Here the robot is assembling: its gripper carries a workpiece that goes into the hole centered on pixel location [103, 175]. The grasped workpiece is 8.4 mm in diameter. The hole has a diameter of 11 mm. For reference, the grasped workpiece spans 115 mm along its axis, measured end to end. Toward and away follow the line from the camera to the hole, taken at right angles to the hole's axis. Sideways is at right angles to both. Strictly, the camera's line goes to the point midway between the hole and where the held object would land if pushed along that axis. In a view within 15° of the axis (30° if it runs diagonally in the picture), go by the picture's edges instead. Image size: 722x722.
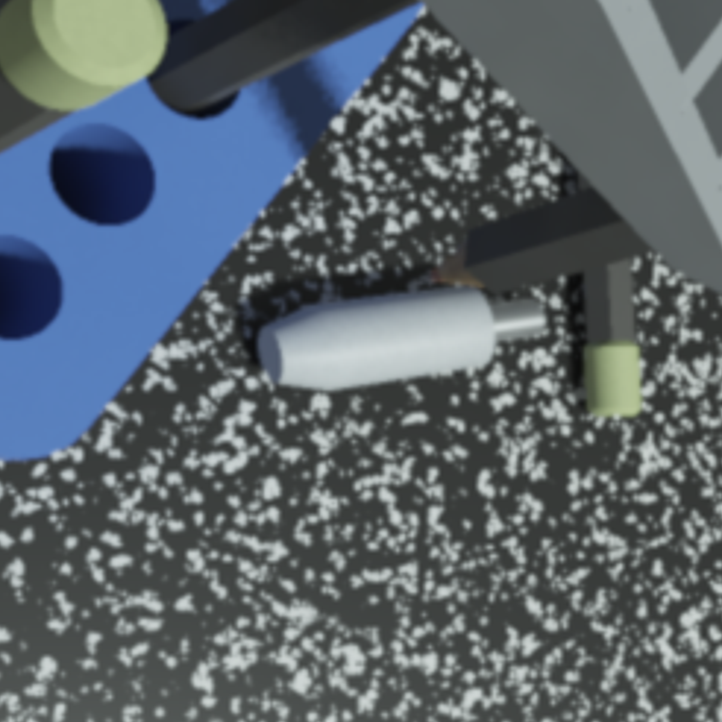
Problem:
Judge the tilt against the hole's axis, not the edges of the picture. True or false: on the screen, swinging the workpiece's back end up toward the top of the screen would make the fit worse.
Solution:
True
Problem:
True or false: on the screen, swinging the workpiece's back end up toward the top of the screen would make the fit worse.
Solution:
True
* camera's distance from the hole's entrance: 20.7 cm
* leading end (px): (433, 275)
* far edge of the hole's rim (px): (152, 161)
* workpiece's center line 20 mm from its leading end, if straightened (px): (517, 257)
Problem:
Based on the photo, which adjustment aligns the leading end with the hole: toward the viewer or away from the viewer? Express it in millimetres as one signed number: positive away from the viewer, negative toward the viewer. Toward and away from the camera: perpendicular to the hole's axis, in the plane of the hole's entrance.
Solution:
-28.7
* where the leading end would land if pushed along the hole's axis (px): (404, 282)
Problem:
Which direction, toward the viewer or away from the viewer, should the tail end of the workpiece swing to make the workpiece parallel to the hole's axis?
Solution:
away
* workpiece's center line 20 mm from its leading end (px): (502, 254)
